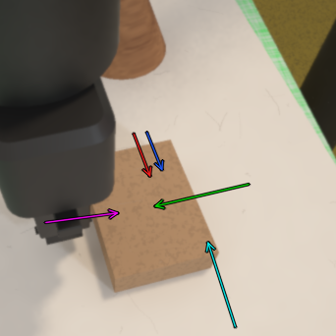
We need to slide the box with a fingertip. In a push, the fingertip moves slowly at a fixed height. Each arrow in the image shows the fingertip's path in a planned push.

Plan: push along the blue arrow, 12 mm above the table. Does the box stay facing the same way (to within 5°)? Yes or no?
No
